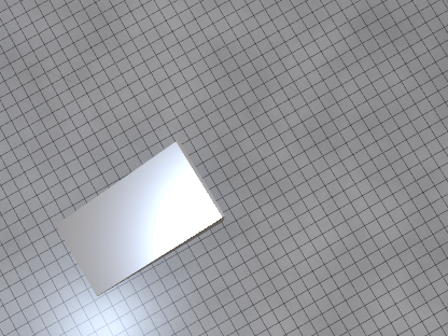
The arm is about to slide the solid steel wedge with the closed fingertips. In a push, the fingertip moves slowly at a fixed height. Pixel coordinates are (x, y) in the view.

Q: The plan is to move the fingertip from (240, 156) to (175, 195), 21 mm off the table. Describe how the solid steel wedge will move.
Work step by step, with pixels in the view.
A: In the view, it goes mostly left.
The center of mass is at (154, 211).
The push's line passes through the center of mass.
Pushing left, through the center of mass, slides it with almost no turn.
Answer: It slides along with almost no turn.
